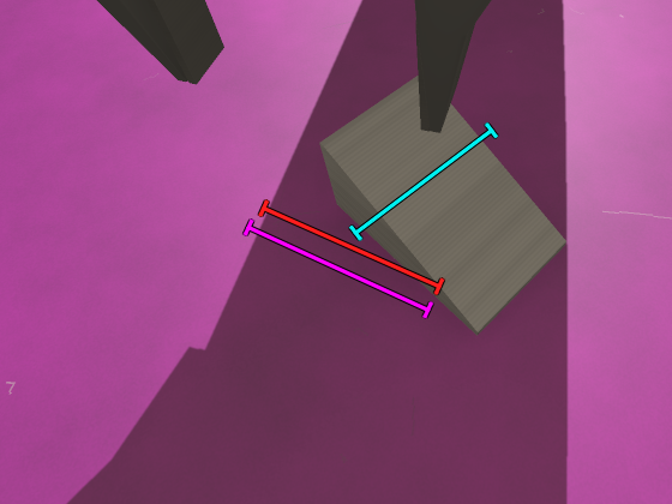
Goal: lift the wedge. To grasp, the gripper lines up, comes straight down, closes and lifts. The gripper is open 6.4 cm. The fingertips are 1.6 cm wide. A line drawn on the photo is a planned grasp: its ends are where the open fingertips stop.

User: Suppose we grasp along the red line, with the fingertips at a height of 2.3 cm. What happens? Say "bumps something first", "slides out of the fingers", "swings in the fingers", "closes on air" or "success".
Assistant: closes on air
